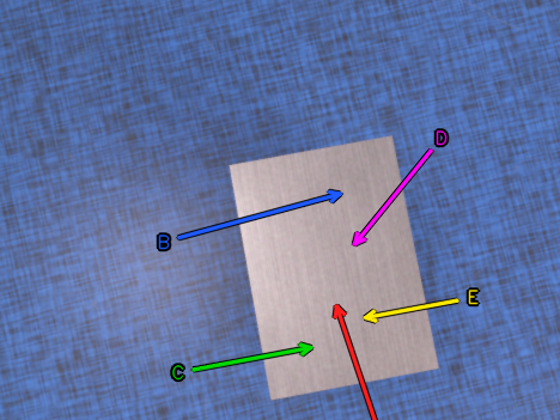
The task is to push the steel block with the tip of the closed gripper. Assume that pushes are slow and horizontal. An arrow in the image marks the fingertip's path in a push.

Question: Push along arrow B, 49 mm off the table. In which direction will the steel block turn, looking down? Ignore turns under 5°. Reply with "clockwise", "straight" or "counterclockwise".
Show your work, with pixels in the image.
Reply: The push goes from (178, 237) to (339, 193).
In the image, it goes mostly right.
The center of mass is at (329, 273).
The push's line passes above the center of mass.
Pushing right, above the center of mass, turns it clockwise.
Answer: clockwise
